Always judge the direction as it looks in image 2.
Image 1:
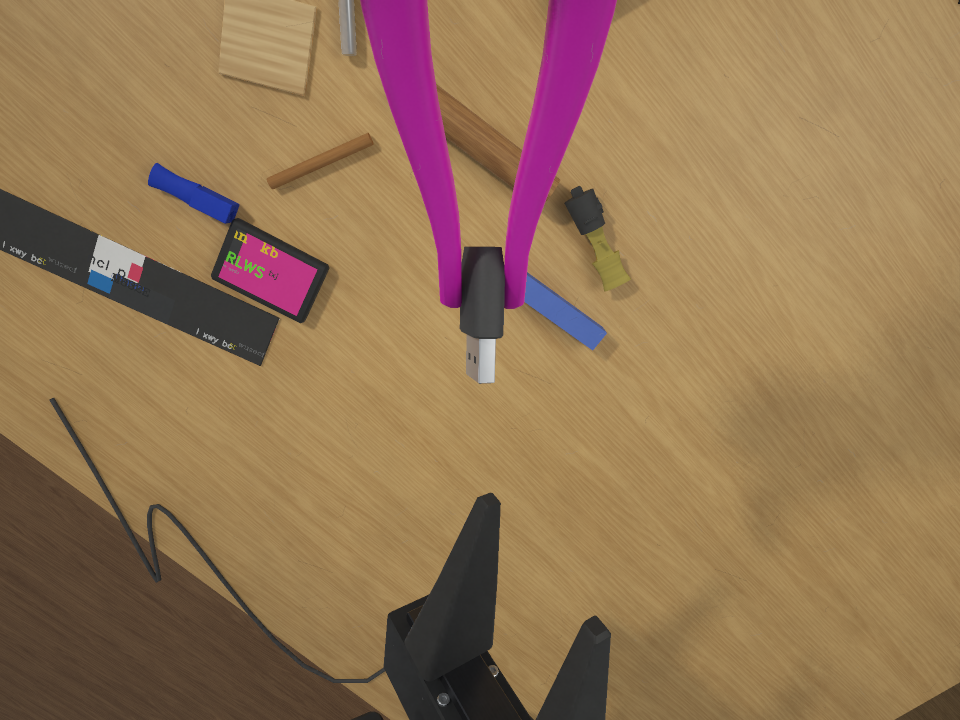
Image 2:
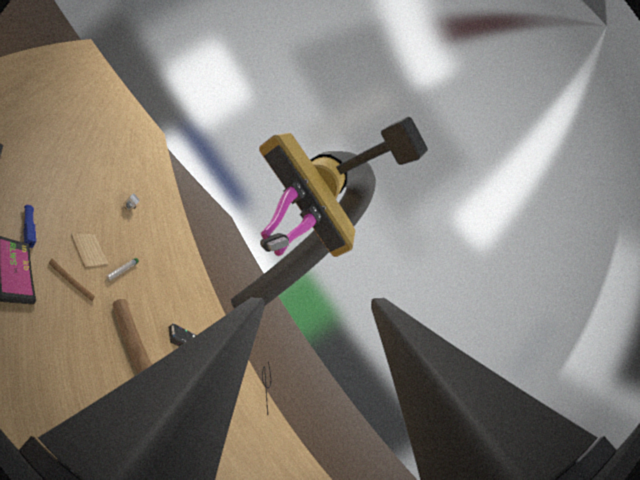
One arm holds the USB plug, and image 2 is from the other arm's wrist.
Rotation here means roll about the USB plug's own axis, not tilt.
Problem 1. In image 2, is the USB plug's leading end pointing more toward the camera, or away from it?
Toward
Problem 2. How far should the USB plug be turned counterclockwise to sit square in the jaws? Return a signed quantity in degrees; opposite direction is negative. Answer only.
18
